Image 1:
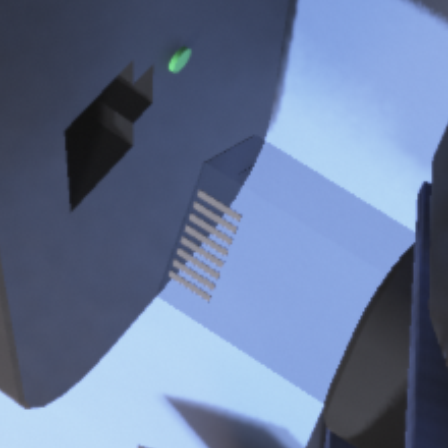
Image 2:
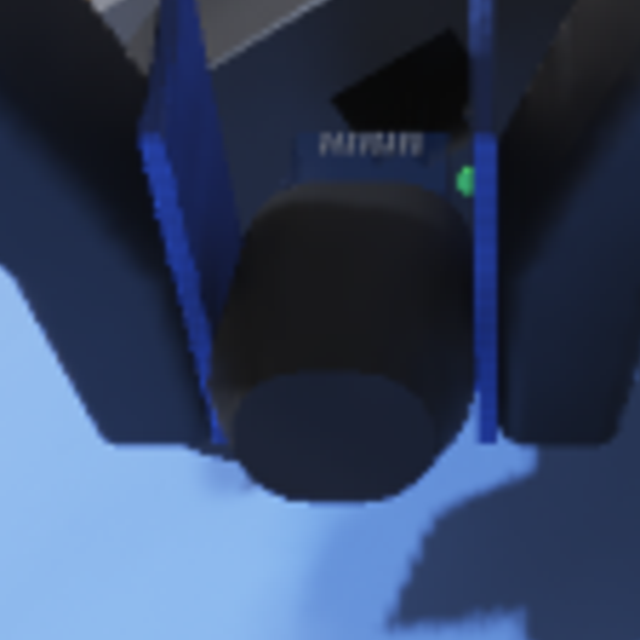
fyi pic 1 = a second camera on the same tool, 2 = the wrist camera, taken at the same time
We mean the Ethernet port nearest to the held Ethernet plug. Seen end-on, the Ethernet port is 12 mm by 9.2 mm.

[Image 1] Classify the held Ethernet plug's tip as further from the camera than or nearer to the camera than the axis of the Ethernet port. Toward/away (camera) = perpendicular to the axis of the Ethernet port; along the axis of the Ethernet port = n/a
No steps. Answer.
Further
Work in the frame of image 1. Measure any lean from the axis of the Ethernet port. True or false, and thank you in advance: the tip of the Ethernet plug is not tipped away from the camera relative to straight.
False
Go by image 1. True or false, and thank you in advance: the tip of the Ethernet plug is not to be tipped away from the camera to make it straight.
True
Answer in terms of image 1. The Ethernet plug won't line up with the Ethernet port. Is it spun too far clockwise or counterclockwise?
It's spun 32.4° too far clockwise.
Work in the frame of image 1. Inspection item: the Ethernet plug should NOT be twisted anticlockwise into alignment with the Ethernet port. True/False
False
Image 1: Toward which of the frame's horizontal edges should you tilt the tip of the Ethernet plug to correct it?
Toward the top edge
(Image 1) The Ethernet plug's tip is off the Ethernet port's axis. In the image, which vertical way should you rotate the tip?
Up
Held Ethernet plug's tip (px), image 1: [204, 214]
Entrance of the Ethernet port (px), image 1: [100, 138]
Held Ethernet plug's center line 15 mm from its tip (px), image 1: [380, 325]
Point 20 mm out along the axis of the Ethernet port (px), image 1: [336, 303]
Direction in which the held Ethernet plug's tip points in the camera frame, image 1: [-0.84, -0.51, 0.19]
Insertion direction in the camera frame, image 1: [-0.82, -0.56, 0.10]
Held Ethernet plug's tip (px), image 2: [374, 172]
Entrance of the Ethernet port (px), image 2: [413, 98]
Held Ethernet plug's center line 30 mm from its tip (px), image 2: [344, 364]
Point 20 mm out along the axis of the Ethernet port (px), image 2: [376, 214]
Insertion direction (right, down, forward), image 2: [0.09, -0.55, 0.83]
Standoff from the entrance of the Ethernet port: 8 mm
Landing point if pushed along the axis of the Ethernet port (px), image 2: [389, 127]
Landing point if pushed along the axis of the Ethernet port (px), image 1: [111, 149]
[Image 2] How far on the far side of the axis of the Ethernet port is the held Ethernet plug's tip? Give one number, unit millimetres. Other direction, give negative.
+3
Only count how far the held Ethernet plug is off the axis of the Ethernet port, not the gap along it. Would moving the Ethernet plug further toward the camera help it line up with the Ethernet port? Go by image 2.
Yes
